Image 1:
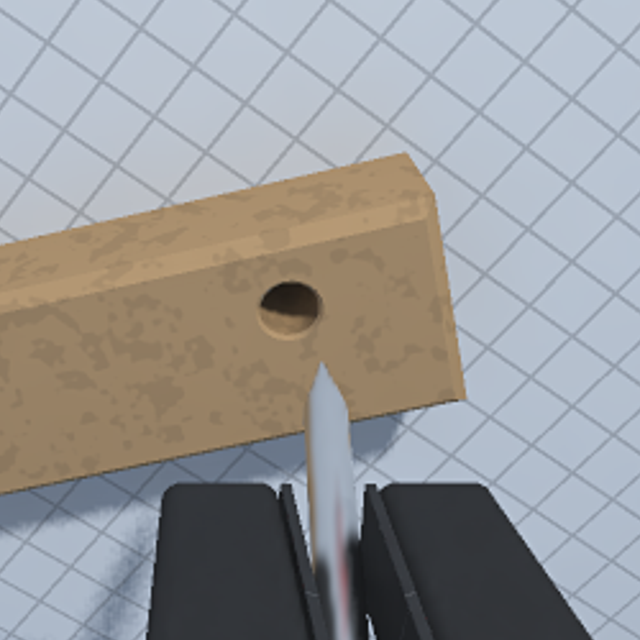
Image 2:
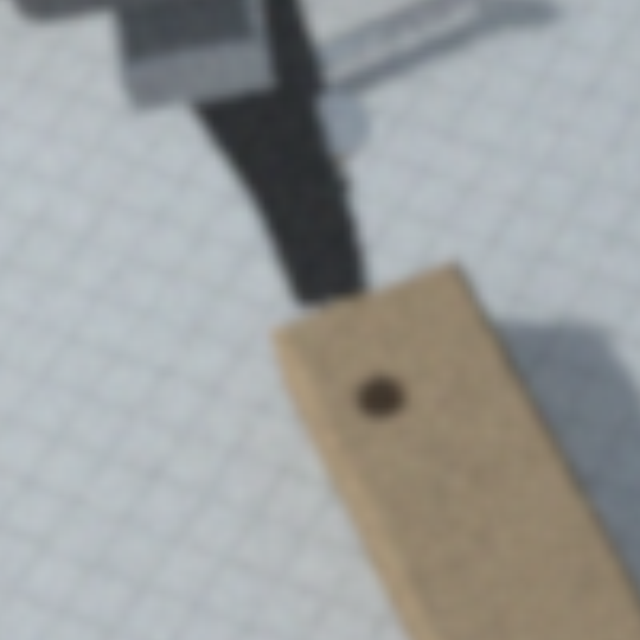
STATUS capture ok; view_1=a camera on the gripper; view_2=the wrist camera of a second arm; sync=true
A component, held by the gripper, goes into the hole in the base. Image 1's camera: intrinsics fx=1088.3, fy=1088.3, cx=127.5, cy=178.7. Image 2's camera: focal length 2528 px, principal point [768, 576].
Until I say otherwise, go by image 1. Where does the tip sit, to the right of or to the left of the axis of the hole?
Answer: Right
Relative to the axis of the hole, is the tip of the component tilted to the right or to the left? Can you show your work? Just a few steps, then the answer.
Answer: Tip at [322, 364]
30 mm back along its center line: [341, 634]
If it were straight, that would be at [389, 585]
The difference has a component of 59.7 px to the left
At about 13.47 px/mm, that's 59.7 / 13.47 = 4.4 mm
Its rear end leans asin(4.4 / 30) = 8° that way, so its tip points to the right
Final answer: Right
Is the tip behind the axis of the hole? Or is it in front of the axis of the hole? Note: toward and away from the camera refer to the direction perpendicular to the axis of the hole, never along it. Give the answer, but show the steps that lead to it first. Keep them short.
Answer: Image 1: tip at [322, 364], hole at [289, 310]
Image 2: tip at [321, 309], hole at [383, 395]
Let g be the gap along the axis, d the offset away from image 1's camera, and s the offset to the right in image 1
s ≈ 1.7 mm
In image 1 it looks 5.9 mm out along the axis: 0.51 g + 0.86 d - 0.01 s = 5.9
In image 2 it looks -5.2 mm across the axis (right is positive): 0.97 d - 0.25 s = -5.2
Solving: g = 19.9 mm, d = -4.9 mm
Final answer: In front
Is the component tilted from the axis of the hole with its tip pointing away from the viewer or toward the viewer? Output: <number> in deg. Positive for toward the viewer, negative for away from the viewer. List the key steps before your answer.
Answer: Tip at [322, 364]
30 mm back along its center line: [341, 634]
If it were straight, that would be at [389, 585]
The difference has a component of 43.1 px away from the viewer
At about 10.3 px/mm, that's 43.1 / 10.3 = 4.2 mm
Its rear end leans asin(4.2 / 30) = 8° that way, so its tip points toward the viewer
Final answer: 8
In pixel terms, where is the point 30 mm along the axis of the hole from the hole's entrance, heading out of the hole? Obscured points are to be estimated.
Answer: [334, 471]
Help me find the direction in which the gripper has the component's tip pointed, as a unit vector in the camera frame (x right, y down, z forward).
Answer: [0.10, -0.54, 0.84]
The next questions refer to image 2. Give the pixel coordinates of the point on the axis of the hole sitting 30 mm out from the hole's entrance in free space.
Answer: [350, 253]
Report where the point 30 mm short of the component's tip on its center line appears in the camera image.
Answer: [330, 166]
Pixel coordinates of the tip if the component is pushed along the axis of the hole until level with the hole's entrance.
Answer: [344, 401]
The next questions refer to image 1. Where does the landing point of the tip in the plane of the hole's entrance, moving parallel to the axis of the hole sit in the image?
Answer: [293, 271]
